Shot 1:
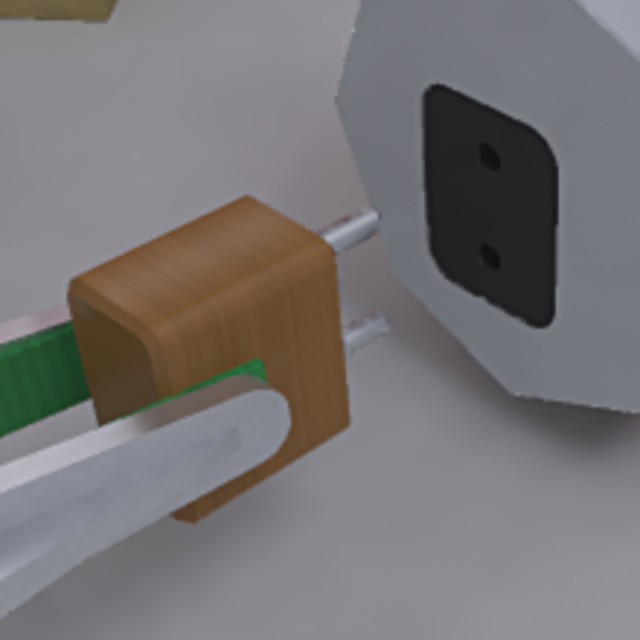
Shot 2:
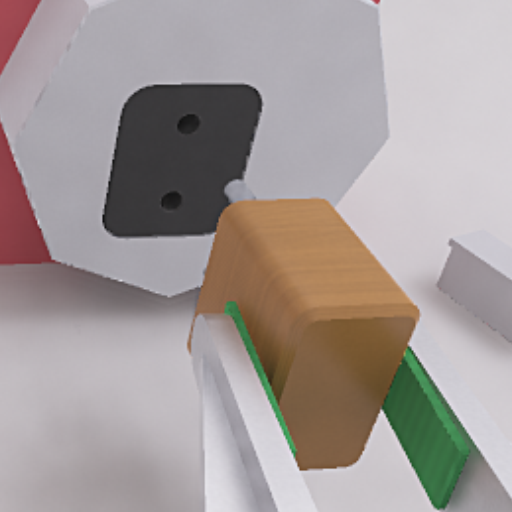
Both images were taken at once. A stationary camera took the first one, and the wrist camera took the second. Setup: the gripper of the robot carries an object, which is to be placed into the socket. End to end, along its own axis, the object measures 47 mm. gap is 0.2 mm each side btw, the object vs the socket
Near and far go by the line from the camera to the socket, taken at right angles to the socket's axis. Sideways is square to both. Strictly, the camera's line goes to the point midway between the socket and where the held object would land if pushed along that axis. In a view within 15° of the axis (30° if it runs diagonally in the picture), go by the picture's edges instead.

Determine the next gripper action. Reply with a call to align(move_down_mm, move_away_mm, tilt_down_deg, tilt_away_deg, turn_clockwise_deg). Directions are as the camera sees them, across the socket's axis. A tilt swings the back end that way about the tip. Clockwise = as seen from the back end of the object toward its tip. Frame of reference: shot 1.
align(-0.1, 0.0, 0, 0, 0)

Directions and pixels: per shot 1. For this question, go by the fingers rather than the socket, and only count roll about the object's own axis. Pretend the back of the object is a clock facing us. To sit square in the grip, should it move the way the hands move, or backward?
It should move backward, 3°.

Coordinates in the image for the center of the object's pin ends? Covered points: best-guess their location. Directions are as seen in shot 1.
(378, 271)

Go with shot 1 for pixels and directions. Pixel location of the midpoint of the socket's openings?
(488, 210)

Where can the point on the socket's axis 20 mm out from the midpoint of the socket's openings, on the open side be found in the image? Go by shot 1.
(399, 259)

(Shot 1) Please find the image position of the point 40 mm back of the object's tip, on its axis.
(166, 388)

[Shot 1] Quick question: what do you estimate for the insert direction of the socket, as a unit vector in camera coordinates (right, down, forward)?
[0.65, -0.50, 0.58]

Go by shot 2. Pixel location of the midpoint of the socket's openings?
(180, 164)

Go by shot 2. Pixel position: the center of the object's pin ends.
(223, 229)

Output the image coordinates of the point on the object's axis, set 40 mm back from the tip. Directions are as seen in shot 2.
(314, 369)

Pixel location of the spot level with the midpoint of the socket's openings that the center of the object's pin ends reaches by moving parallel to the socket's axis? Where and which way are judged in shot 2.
(180, 164)

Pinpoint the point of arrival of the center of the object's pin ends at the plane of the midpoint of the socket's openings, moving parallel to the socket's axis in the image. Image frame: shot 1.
(488, 210)
